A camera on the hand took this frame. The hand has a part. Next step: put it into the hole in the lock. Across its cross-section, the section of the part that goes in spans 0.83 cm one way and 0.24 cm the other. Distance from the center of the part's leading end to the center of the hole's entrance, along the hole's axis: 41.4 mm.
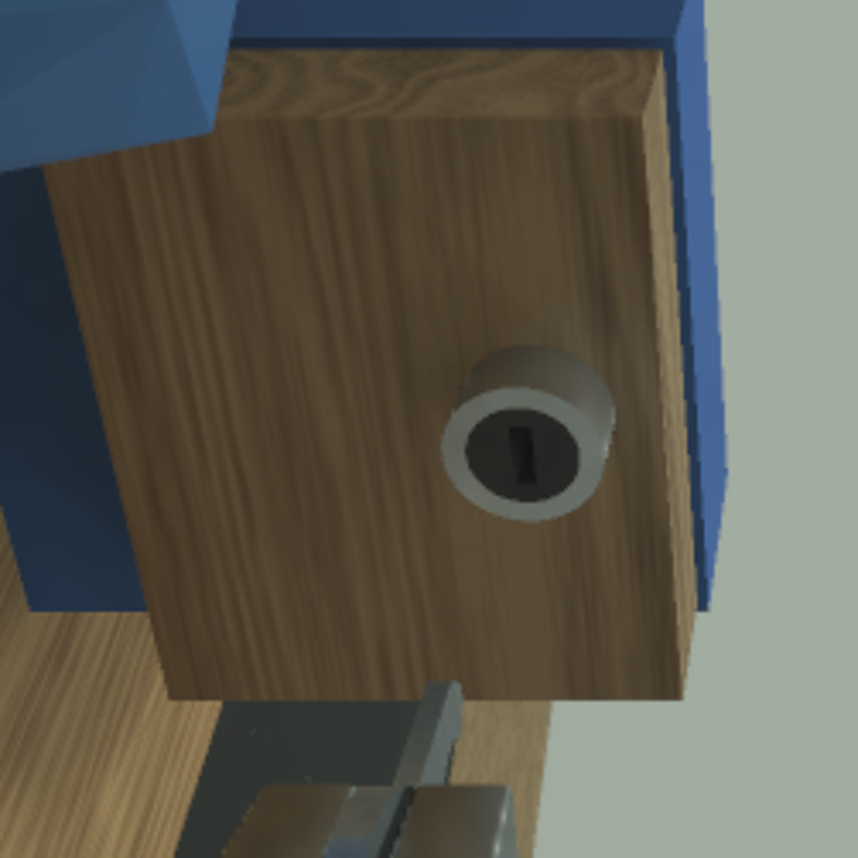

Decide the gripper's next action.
It's lined up and straight, so guide it straight in.
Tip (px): (450, 692)
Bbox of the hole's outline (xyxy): [508, 427, 537, 483]
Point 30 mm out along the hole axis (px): (472, 617)
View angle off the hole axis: 37°
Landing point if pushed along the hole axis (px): (524, 456)
